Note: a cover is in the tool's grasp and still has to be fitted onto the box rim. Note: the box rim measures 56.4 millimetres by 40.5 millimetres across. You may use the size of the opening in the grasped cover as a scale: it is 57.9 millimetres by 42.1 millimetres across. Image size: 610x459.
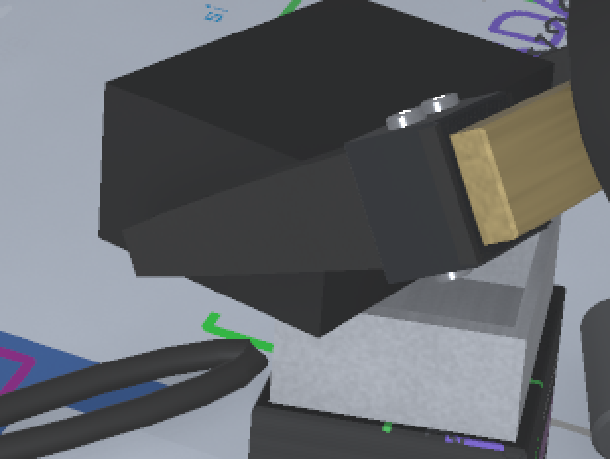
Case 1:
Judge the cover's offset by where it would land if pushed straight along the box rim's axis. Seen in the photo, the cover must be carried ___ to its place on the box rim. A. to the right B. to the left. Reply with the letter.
A

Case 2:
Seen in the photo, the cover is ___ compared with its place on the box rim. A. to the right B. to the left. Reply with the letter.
B

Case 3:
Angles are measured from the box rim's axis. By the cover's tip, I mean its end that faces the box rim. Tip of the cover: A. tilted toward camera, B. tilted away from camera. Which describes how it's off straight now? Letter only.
B

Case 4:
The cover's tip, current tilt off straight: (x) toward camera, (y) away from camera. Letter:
y

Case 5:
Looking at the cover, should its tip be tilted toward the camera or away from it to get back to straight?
toward

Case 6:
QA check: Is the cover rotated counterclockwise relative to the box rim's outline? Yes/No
No

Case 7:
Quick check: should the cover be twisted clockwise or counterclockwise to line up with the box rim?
counterclockwise

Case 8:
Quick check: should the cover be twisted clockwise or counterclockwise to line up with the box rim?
counterclockwise
